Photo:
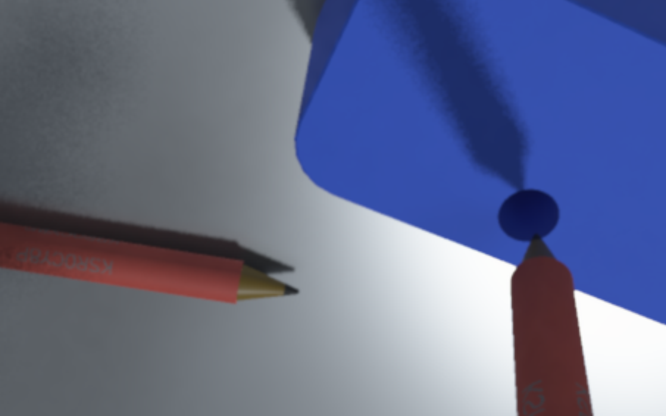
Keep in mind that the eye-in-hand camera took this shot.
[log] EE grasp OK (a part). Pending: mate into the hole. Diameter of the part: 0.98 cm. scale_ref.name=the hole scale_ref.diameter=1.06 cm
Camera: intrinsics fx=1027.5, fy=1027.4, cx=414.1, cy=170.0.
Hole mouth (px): (528, 215)
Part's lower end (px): (536, 235)
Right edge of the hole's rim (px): (559, 209)
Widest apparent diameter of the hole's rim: 62 px
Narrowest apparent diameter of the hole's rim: 52 px
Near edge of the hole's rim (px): (522, 189)
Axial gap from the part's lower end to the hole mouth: 7.3 mm
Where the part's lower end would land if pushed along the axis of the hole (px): (531, 212)

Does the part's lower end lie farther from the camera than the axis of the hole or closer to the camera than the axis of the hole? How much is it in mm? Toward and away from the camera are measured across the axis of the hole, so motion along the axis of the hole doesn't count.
Closer, 0.5 mm

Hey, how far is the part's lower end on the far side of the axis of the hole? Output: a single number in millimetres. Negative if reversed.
-0.5
